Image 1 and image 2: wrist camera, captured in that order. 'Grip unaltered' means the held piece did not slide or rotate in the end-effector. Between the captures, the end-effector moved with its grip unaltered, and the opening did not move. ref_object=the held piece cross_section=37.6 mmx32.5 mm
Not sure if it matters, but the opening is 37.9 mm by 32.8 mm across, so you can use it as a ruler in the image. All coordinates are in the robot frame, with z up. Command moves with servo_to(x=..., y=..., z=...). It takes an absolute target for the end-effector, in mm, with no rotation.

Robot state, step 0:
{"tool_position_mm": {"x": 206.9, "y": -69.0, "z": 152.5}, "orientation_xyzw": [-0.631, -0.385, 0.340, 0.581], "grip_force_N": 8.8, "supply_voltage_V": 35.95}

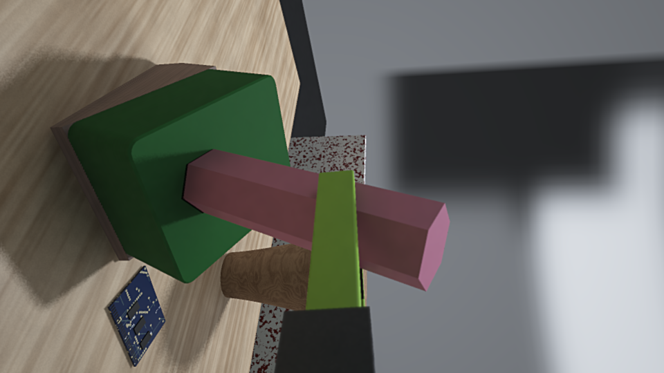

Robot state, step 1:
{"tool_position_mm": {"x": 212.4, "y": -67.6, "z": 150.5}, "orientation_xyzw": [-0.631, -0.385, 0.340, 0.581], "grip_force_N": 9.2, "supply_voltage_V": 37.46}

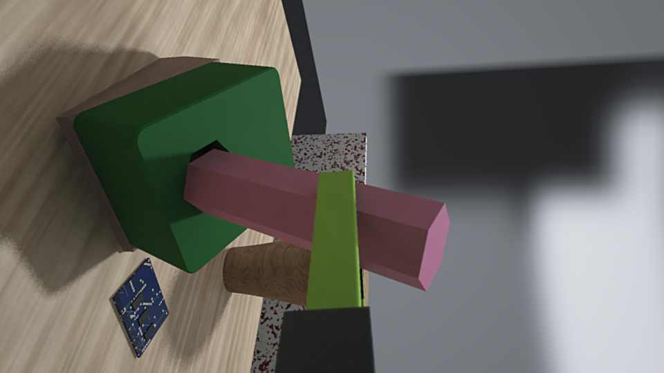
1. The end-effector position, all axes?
{"x": 212.4, "y": -67.6, "z": 150.5}
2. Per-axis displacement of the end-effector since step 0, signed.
{"x": 5.5, "y": 1.4, "z": -2.0}
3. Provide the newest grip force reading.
9.2 N
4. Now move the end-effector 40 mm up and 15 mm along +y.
servo_to(x=212.4, y=-52.6, z=190.5)
